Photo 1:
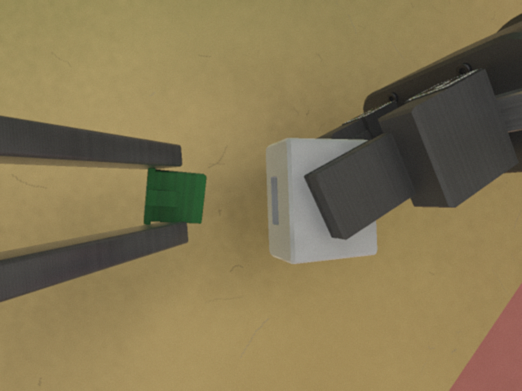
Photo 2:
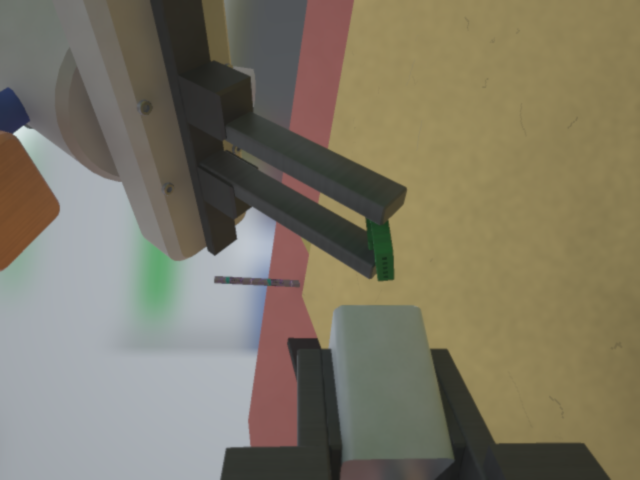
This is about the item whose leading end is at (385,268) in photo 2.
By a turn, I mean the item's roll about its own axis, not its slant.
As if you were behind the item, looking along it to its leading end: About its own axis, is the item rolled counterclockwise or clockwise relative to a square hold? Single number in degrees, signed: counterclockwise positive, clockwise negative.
-11.9
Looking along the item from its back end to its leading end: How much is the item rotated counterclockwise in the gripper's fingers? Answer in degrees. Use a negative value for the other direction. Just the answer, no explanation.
-11.9
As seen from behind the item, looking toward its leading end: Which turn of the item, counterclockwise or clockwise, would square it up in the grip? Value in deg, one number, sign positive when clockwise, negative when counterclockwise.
-11.9
